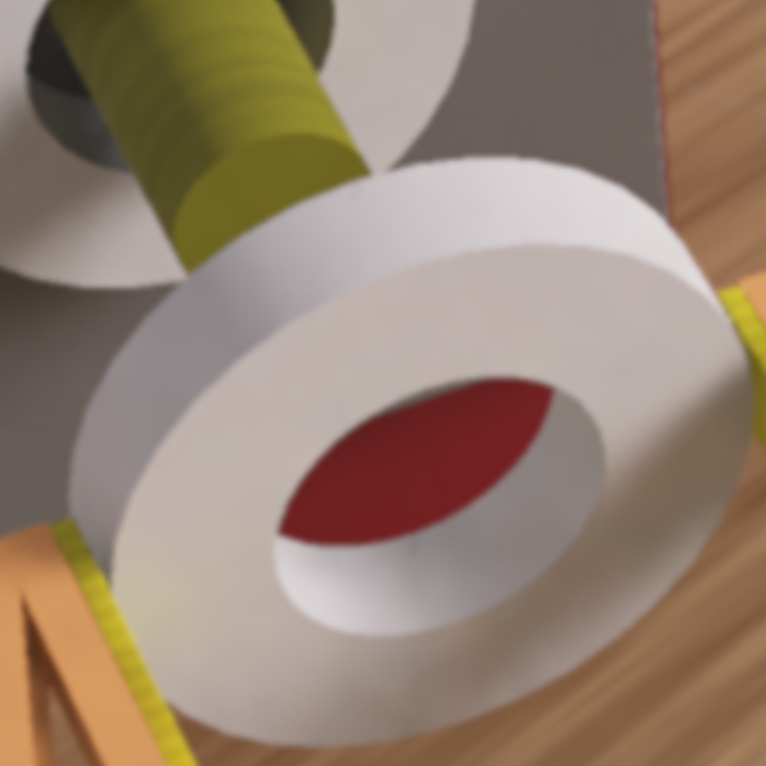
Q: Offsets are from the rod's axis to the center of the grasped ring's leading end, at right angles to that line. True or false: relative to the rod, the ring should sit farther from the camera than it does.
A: True
